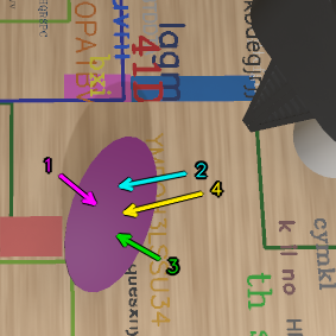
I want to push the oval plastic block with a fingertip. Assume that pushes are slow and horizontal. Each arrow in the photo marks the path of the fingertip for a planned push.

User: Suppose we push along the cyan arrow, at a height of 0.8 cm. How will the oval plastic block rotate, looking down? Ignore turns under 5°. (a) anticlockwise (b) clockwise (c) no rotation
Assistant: a
